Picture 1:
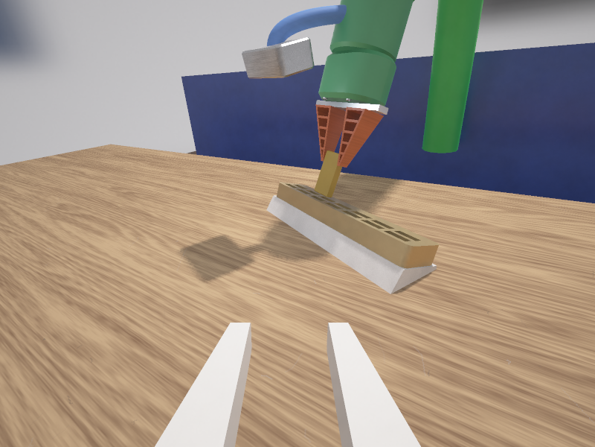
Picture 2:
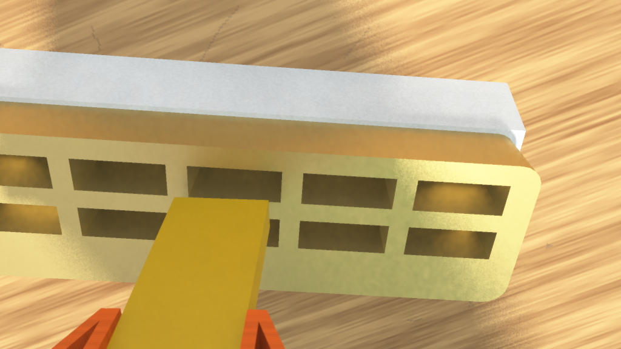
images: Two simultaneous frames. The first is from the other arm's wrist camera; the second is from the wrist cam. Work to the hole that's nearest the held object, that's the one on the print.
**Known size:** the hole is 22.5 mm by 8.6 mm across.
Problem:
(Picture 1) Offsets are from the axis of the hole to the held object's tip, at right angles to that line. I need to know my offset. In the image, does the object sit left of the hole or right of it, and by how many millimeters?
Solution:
Right of it, 4.4 mm

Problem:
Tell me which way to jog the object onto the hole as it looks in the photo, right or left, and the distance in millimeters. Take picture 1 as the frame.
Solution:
Left, 4.4 millimeters

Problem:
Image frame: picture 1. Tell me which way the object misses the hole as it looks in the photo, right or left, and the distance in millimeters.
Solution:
Right, 4.4 millimeters

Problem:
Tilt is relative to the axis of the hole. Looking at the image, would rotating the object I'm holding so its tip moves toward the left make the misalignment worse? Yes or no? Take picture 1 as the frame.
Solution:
Yes

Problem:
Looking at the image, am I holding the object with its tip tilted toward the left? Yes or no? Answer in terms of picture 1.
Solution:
Yes

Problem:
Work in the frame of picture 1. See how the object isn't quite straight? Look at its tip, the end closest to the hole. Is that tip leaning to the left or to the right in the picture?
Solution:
Left

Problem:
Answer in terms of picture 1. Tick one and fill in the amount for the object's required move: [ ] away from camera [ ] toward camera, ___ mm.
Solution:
Toward camera, 1.1 mm

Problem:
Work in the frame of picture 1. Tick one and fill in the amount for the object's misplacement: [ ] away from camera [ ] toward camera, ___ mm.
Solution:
Away from camera, 1.1 mm

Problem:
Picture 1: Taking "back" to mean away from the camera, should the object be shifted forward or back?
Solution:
forward
